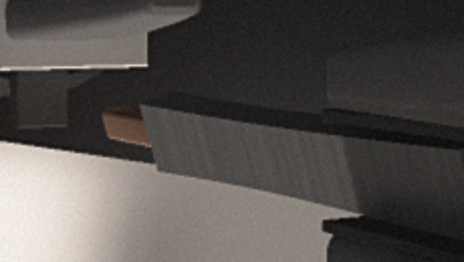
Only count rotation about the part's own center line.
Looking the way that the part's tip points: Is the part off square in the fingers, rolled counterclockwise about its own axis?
Yes
